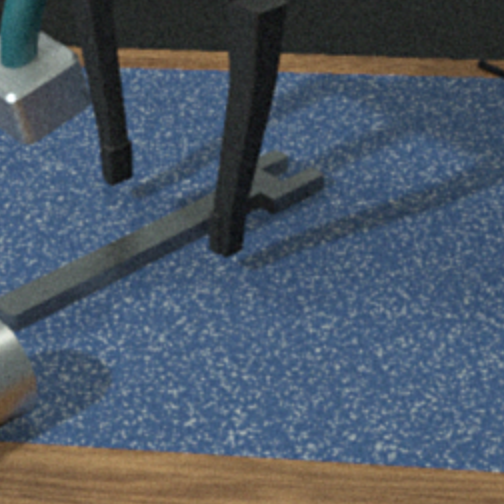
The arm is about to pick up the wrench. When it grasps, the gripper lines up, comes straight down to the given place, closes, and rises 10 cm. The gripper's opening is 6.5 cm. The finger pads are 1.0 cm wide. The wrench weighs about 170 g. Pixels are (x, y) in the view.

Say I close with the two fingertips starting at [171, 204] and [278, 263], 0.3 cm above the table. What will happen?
It's held firmly, and lifts cleanly.
